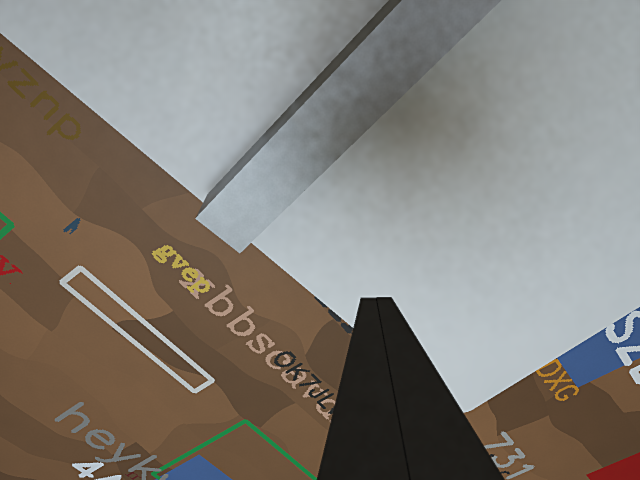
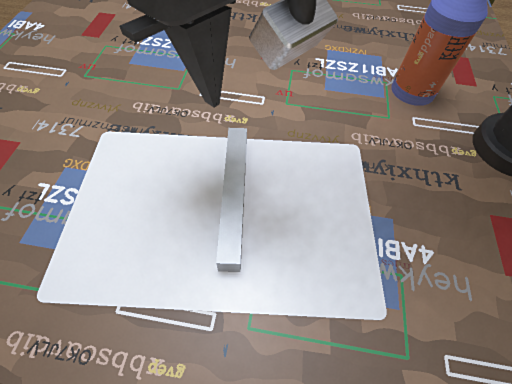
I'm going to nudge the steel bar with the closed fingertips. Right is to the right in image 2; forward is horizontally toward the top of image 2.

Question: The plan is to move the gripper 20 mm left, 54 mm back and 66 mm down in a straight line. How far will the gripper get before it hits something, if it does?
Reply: All the way
